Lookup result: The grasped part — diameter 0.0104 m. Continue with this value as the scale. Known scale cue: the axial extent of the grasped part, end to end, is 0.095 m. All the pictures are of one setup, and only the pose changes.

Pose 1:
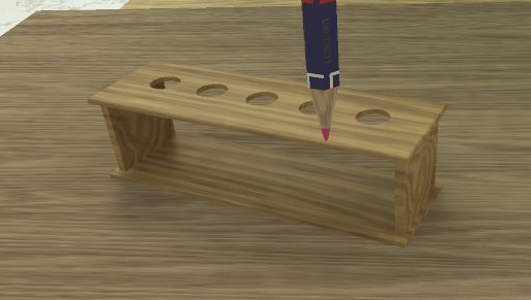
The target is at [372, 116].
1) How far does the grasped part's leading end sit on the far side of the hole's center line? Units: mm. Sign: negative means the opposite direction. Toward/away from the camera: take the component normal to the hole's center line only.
-16.6
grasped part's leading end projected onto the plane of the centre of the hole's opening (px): [326, 143]

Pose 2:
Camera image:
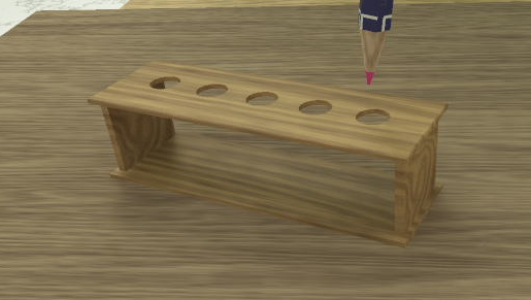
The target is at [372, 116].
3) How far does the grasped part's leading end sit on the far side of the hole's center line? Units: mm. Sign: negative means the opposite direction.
0.9
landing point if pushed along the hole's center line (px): [369, 115]

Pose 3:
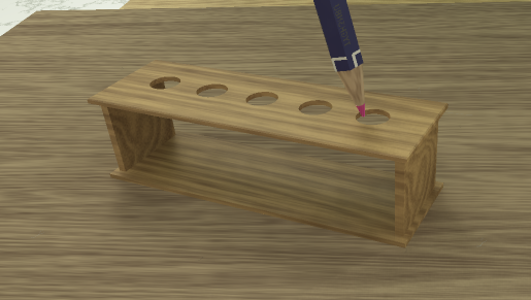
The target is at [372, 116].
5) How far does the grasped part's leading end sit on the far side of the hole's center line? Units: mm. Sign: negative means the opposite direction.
0.2
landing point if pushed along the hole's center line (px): [363, 116]

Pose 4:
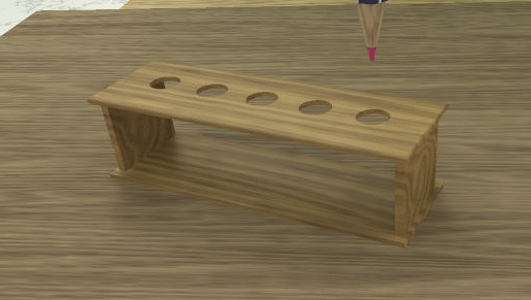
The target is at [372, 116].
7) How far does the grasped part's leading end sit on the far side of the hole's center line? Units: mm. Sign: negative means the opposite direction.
0.0
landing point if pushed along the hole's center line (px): [372, 116]
